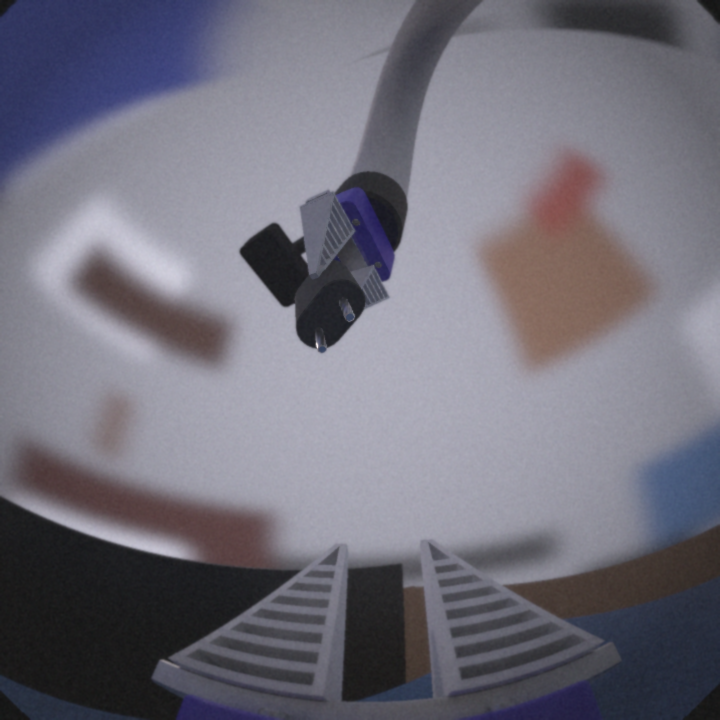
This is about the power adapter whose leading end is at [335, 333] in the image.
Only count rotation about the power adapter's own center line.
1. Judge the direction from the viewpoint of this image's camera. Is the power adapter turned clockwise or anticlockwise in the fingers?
Anticlockwise

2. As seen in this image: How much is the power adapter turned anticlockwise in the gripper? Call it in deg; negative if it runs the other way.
21

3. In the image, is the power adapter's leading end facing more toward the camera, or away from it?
Toward
